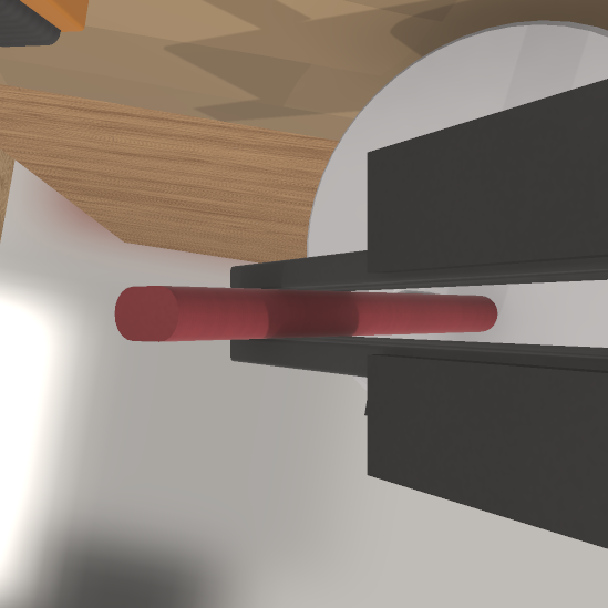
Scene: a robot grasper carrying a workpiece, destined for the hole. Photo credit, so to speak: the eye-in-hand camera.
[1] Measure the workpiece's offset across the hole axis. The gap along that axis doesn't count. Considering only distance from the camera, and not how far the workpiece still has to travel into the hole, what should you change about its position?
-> Move it farther from the camera

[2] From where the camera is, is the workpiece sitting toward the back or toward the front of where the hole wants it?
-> front

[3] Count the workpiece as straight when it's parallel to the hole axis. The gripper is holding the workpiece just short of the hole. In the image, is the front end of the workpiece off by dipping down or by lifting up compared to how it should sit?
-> up

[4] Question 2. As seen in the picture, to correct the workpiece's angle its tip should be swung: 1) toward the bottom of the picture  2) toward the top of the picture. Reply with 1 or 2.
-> 1

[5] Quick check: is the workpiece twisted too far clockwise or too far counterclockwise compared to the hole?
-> counterclockwise
